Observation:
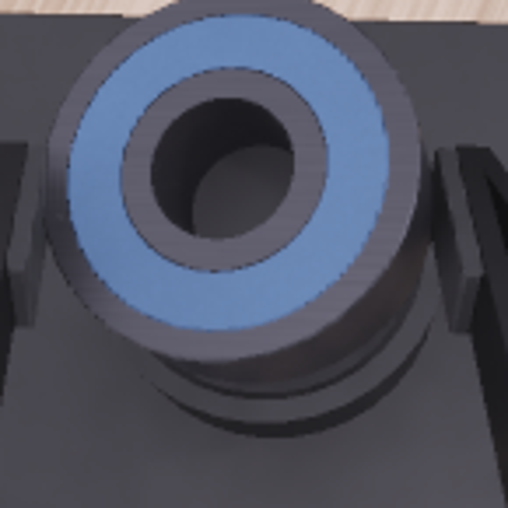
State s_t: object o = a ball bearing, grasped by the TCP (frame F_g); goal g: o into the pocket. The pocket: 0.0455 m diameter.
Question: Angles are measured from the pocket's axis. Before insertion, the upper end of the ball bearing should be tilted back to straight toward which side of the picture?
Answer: Right
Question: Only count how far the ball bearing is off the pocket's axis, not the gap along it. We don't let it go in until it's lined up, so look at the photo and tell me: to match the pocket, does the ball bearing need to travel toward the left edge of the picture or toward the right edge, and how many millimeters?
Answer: Toward the left edge, 1 mm
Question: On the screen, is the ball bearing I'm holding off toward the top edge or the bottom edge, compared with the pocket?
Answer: bottom
